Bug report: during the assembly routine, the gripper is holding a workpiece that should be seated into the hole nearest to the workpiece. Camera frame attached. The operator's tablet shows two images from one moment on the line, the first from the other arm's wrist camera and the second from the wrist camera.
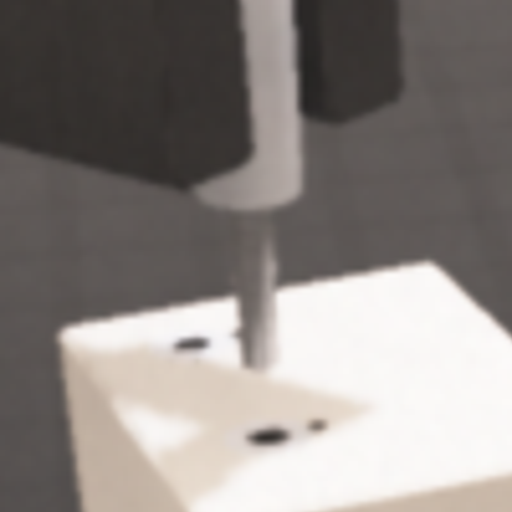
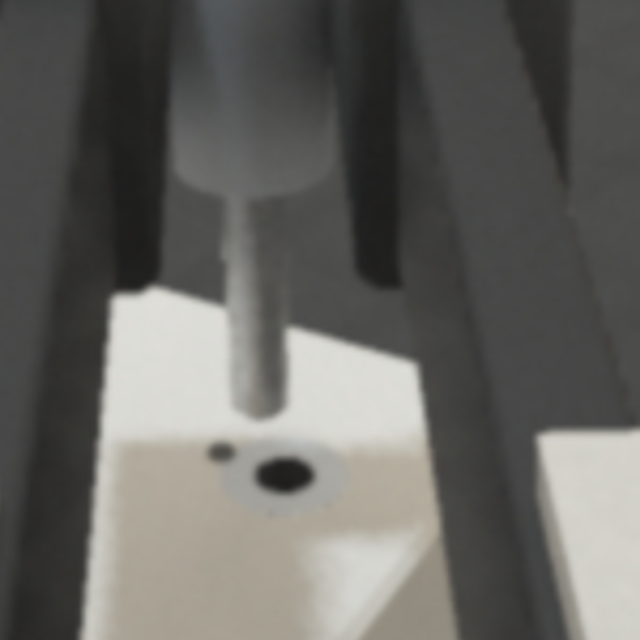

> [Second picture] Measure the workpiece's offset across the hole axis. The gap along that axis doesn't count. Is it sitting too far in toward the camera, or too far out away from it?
Too far in toward the camera

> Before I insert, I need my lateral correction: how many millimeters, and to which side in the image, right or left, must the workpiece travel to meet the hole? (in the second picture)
1.5 mm, right

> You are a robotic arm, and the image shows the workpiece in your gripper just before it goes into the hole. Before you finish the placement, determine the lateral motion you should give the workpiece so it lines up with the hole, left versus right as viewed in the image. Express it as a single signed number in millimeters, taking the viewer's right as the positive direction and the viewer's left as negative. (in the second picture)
+1.5 mm

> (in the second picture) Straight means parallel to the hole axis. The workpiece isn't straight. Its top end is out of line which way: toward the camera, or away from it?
away

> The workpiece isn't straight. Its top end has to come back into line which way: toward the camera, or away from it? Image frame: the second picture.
toward
